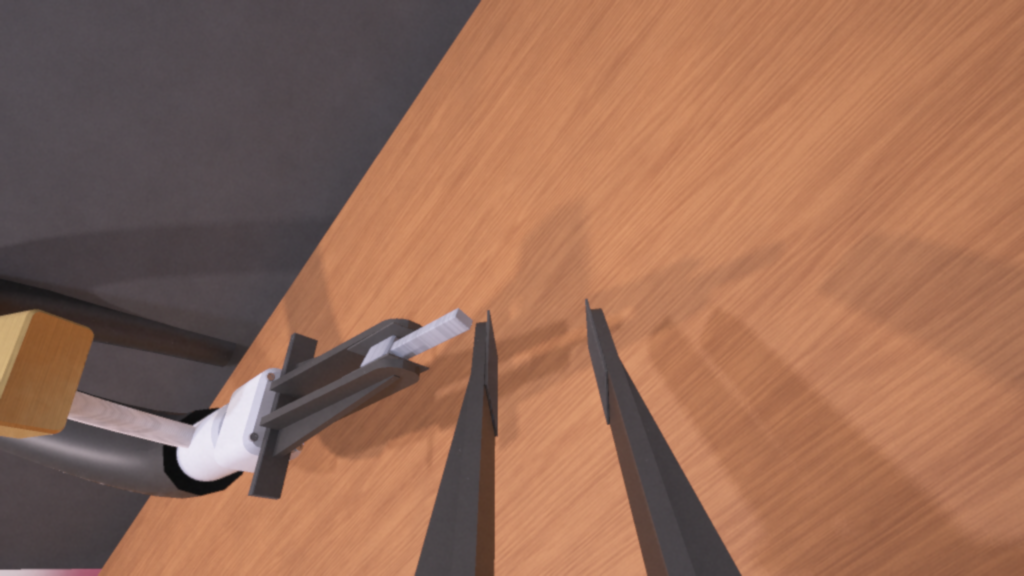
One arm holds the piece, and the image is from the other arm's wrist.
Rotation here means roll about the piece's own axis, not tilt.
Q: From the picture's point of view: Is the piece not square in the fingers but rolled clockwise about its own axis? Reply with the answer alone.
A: yes

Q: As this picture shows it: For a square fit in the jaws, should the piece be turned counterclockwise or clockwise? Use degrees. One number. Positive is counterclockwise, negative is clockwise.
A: 18
